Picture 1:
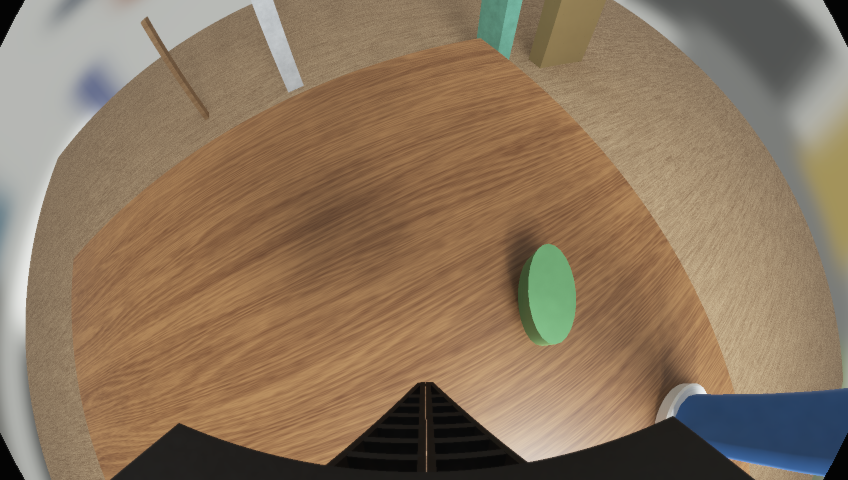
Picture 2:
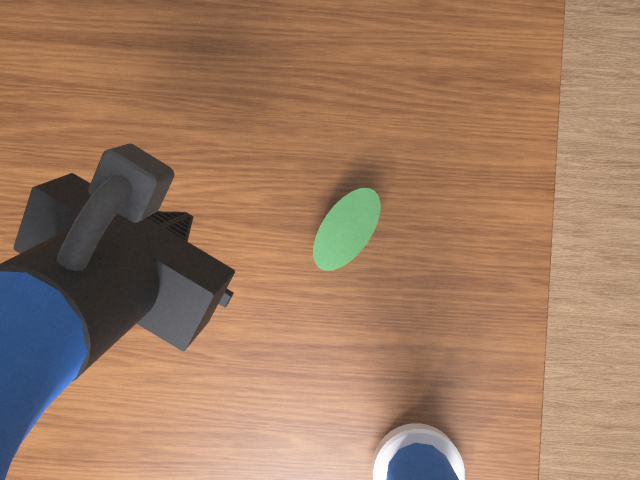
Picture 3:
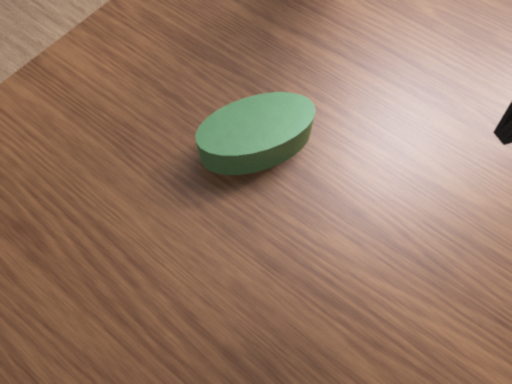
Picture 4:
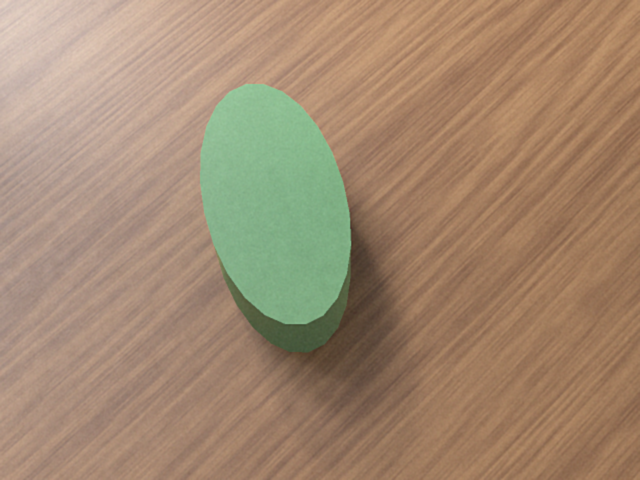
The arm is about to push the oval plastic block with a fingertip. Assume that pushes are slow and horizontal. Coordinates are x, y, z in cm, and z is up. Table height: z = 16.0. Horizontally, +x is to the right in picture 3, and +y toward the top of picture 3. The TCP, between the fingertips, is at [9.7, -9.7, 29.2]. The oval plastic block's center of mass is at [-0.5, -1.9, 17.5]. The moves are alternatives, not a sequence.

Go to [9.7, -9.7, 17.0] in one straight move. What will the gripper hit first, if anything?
Nothing

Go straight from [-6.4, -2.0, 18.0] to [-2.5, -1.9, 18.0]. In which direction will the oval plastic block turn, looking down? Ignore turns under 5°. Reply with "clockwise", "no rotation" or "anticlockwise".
no rotation

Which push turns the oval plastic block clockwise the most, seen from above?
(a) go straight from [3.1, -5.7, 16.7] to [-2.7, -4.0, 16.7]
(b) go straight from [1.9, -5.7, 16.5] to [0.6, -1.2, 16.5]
(a)
